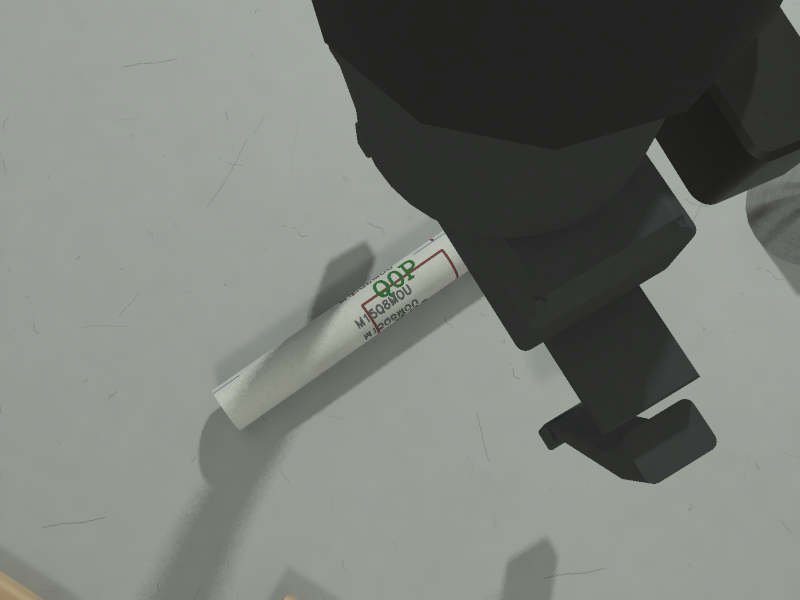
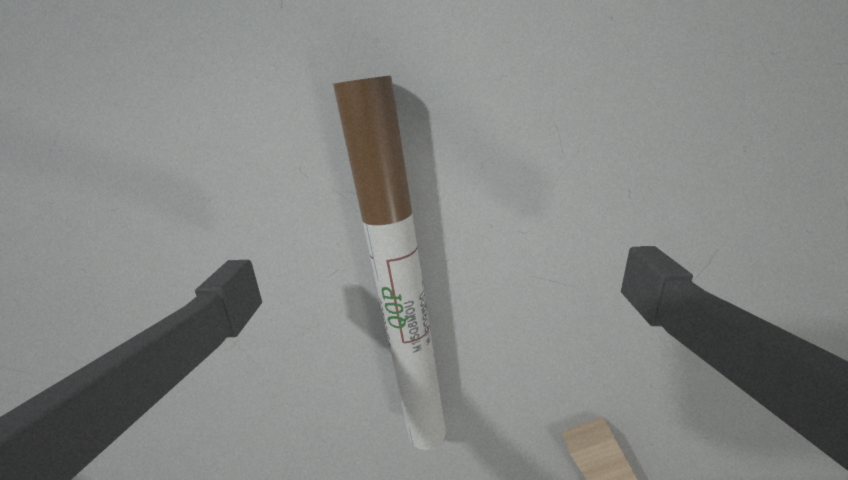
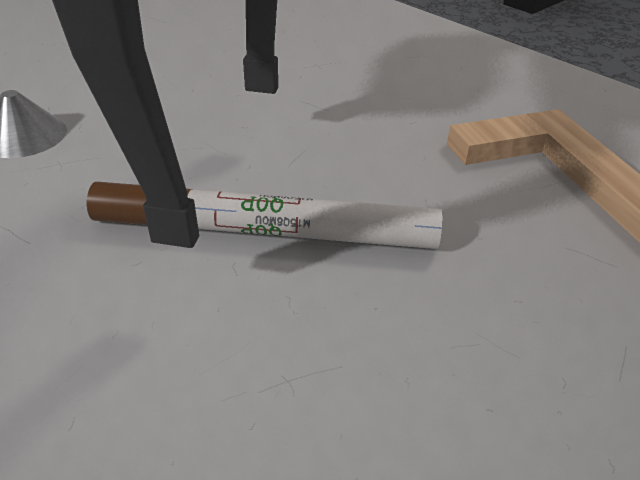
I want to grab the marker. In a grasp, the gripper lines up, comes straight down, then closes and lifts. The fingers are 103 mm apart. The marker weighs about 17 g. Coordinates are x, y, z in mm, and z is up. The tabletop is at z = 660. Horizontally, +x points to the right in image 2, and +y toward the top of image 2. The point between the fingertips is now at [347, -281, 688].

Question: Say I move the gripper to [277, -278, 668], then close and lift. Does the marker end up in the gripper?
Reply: No.

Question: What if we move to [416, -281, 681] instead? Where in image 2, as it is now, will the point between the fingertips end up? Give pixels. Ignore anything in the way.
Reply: [672, 266]
